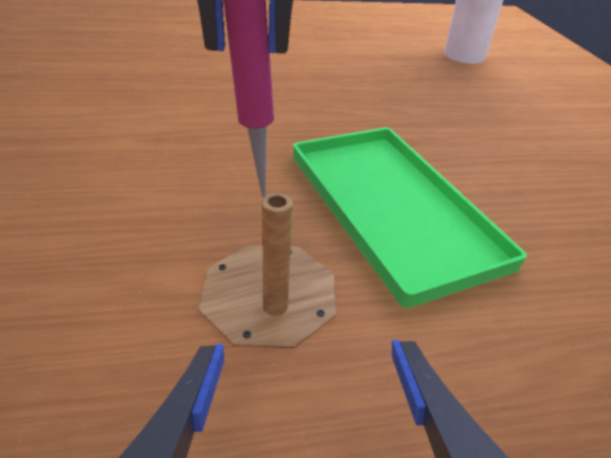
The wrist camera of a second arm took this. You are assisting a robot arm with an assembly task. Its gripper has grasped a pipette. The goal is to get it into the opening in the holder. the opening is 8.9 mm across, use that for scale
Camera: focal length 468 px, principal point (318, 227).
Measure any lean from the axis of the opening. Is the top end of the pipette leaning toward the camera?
No

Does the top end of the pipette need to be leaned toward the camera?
Yes

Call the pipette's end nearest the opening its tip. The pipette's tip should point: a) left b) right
a

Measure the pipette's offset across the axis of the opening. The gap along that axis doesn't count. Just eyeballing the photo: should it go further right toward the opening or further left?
It should go further right.

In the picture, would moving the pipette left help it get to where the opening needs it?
No

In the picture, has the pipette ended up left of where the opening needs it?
Yes
